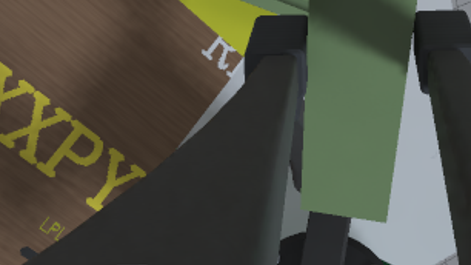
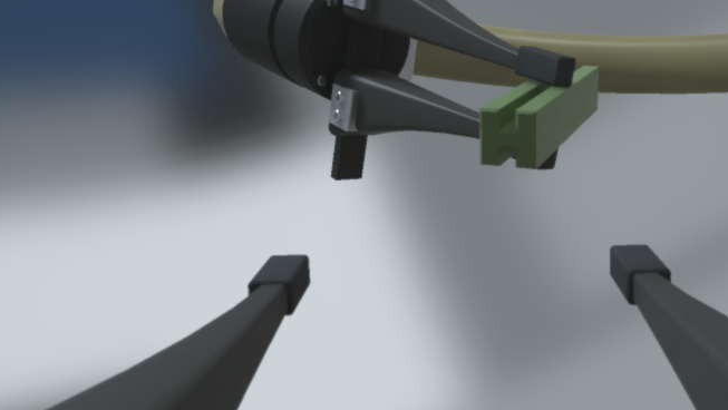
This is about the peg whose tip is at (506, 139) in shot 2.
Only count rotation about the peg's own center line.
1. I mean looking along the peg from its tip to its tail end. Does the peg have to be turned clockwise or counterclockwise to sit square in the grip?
Clockwise

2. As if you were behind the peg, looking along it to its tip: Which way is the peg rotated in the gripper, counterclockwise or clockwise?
Clockwise
